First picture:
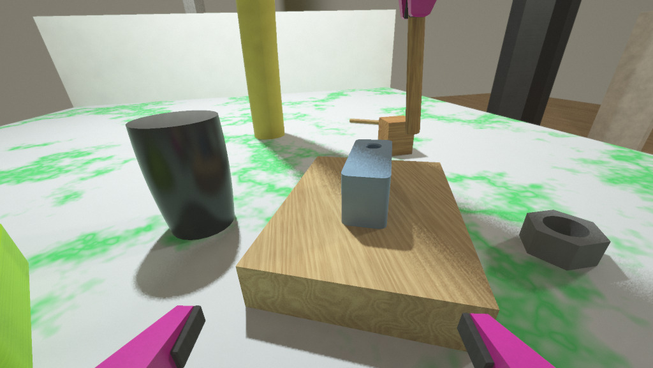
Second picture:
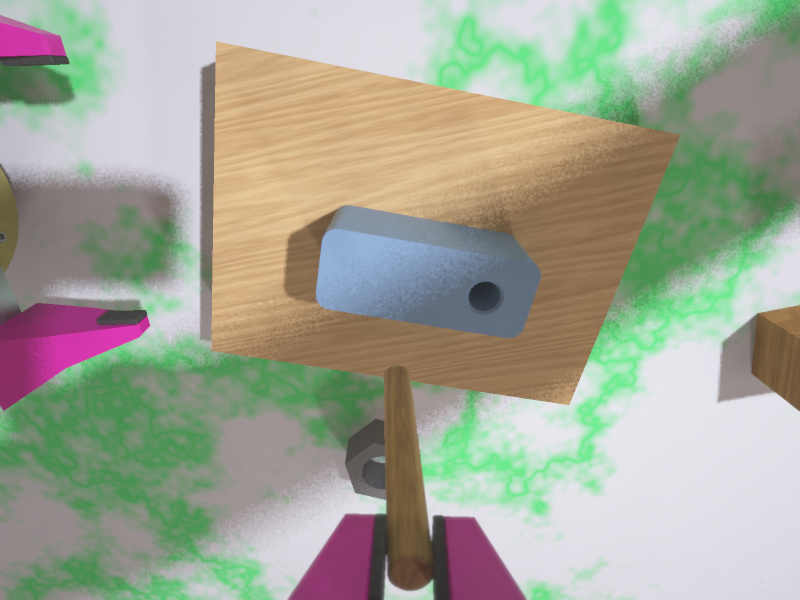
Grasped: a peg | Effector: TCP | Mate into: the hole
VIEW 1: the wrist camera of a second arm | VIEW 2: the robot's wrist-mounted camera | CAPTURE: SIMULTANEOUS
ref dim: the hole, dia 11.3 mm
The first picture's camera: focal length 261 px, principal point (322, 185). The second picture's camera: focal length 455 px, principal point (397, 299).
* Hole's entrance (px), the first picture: (373, 145)
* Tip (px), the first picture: (412, 133)
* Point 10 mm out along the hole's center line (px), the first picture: (373, 133)
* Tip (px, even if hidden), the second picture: (397, 376)
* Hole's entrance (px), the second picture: (484, 297)
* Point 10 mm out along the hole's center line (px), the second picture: (490, 309)
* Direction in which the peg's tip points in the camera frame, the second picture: [-0.04, -0.35, 0.94]
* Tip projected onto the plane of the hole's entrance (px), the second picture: (397, 348)
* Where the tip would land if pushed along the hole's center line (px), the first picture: (409, 159)

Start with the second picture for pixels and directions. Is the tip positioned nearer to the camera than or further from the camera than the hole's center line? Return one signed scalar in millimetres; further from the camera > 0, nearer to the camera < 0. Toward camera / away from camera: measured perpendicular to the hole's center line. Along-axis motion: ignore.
+14.0

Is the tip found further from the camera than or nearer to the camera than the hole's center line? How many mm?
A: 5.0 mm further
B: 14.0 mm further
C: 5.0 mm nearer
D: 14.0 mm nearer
B

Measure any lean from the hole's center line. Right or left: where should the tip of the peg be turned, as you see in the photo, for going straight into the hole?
right

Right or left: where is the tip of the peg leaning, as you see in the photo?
left

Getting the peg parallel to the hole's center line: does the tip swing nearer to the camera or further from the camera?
Nearer

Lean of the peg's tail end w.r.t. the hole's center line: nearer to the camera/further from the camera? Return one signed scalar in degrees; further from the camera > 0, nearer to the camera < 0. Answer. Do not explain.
-3

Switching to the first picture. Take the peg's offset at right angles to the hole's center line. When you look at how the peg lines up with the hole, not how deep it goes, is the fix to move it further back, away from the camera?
Yes

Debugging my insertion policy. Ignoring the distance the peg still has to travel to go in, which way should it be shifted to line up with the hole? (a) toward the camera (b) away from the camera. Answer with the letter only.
b
